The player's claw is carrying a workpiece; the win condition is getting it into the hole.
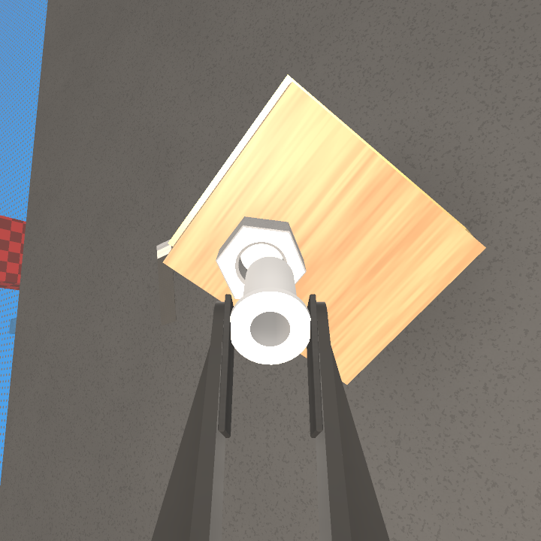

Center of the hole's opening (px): [261, 266]
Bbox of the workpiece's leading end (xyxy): [245, 256, 293, 301]
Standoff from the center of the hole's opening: 11 mm
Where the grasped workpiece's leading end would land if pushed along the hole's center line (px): [269, 264]
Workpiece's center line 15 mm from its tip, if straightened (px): [270, 303]

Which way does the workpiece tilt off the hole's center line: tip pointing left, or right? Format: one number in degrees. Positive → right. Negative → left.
0

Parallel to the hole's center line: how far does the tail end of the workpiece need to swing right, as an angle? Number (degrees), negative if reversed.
0

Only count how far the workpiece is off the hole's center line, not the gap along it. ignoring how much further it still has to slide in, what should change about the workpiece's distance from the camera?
make it farther

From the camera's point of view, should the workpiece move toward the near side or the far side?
Toward the far side.

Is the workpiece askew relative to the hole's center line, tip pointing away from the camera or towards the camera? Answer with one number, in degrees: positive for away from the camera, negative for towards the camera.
0

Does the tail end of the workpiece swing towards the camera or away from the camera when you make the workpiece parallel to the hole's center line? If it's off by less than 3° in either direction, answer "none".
none
